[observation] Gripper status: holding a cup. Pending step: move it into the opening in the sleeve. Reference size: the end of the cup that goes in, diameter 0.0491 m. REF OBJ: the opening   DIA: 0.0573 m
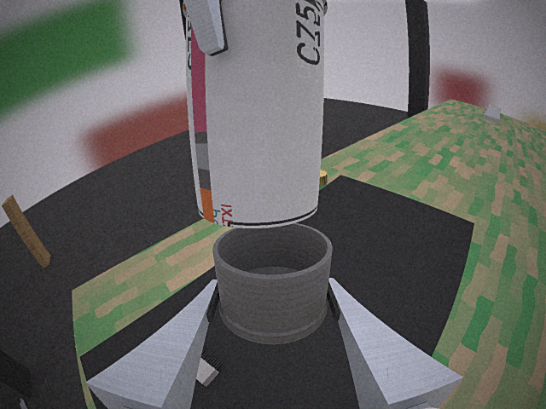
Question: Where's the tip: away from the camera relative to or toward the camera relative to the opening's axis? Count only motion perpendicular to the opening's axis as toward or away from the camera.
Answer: Toward

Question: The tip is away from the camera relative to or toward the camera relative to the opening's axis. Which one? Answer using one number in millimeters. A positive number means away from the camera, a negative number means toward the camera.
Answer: -17

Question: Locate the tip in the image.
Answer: [257, 204]

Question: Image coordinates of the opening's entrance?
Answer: [272, 243]

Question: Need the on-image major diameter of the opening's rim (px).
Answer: 110 px

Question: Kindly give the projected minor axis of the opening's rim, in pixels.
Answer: 52 px

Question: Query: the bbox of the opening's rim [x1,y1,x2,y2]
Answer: [217, 222, 327, 274]

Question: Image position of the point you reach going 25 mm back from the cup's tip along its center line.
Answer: [256, 143]

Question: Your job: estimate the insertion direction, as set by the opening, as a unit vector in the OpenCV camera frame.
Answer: [0.01, 0.95, 0.32]

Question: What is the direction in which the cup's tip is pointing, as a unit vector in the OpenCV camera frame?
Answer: [0.01, 0.95, 0.32]

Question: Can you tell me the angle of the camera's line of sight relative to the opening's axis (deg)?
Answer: 62°

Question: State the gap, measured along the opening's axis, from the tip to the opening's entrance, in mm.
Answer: 27 mm

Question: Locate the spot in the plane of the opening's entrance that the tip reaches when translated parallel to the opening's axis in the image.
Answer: [259, 260]

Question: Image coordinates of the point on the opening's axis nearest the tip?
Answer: [271, 193]
